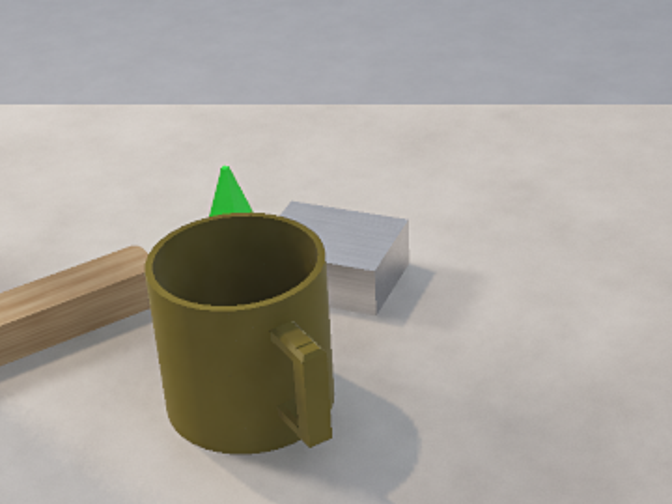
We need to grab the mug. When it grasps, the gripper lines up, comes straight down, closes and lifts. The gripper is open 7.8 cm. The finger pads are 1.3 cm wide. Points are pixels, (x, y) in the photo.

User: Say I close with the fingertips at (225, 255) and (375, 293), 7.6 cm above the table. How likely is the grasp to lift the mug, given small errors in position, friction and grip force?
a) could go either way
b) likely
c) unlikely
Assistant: b
